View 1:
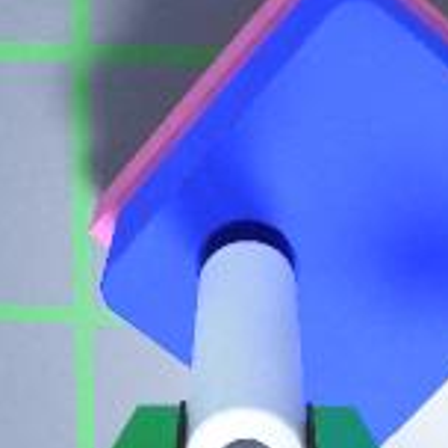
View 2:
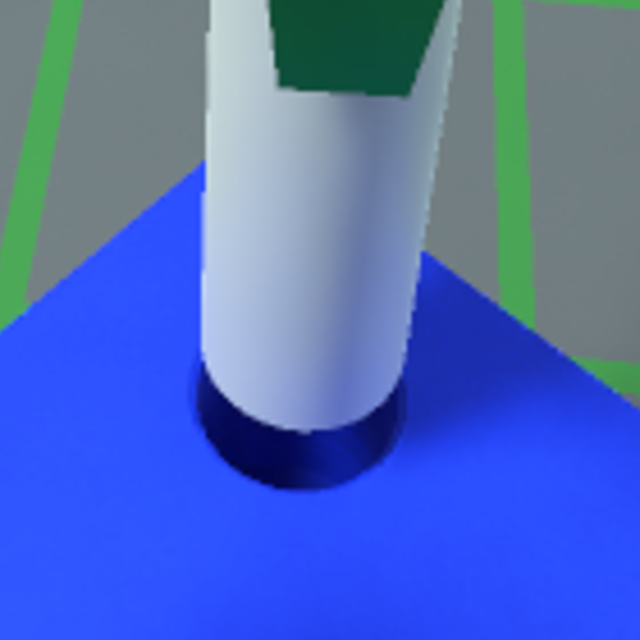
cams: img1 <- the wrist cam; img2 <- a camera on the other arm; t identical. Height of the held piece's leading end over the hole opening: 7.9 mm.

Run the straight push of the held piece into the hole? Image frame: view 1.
Yes. It's lined up and straight, so guide it straight in.
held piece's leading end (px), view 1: (247, 286)
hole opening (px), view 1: (247, 267)
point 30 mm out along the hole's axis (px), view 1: (246, 347)
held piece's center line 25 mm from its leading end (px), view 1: (246, 356)
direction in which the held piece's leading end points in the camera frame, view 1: [0.00, -0.40, 0.92]
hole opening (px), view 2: (297, 393)
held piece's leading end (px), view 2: (302, 338)
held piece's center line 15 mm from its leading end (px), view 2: (313, 222)
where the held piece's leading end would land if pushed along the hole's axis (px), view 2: (297, 393)
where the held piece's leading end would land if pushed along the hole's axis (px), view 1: (247, 266)
